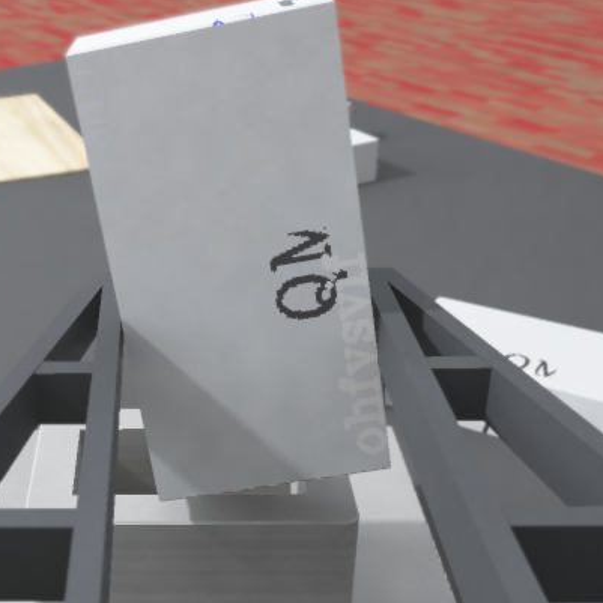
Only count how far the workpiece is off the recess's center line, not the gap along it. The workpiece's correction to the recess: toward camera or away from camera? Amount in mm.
Away from camera, 8.2 mm.
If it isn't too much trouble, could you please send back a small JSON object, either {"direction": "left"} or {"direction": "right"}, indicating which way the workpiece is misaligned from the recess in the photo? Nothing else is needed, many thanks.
{"direction": "right"}
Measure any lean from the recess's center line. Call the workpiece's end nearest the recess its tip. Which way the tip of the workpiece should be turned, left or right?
It should be turned to the left.
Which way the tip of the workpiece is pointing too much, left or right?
It points too much to the right.
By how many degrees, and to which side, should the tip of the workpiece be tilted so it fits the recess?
10° to the left
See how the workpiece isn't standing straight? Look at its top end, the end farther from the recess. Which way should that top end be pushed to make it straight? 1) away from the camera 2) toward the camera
2
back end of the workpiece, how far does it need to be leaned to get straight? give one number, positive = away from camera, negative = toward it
-5°
